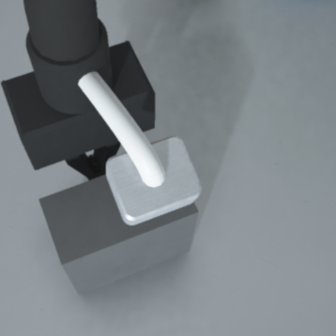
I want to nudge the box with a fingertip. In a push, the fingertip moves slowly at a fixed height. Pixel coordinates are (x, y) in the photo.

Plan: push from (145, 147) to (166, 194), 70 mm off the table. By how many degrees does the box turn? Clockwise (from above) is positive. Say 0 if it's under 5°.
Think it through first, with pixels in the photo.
In the photo, it goes mostly down.
The center of mass is at (121, 227). Projected to the push's height, it's at (120, 218).
The push's line passes right of the center of mass.
Pushing down, right of the center of mass, turns it clockwise.
Answer: 24
